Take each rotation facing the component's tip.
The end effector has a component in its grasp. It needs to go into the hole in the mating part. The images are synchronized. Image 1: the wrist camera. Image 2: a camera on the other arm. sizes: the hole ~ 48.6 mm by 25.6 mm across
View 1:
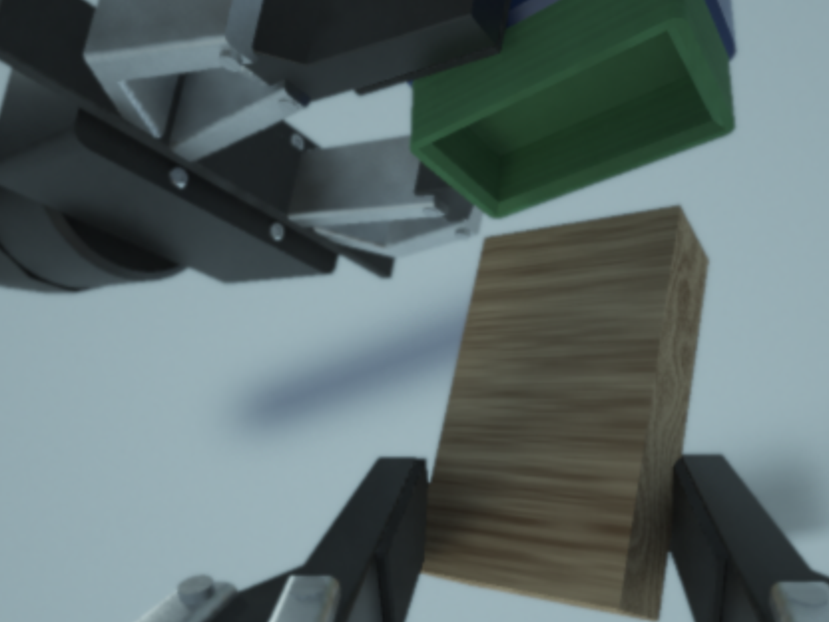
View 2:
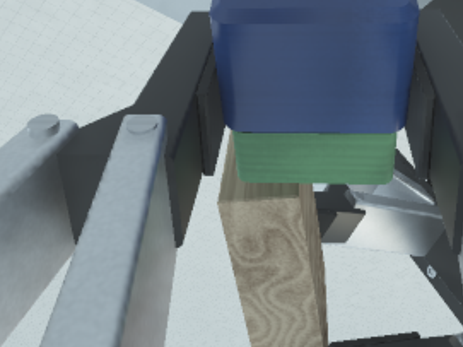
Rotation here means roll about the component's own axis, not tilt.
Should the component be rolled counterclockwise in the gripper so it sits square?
yes
